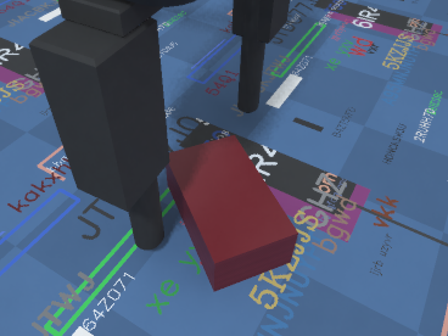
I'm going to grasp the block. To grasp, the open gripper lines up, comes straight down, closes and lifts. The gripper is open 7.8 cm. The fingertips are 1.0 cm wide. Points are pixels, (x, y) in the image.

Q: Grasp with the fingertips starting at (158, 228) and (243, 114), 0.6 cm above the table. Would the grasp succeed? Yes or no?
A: No
